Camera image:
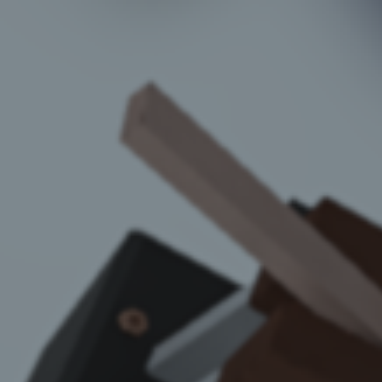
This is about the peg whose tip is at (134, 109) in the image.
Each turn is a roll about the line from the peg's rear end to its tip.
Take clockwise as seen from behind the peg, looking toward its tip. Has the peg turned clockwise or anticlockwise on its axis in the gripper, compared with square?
clockwise
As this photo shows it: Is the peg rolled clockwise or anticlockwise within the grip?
anticlockwise
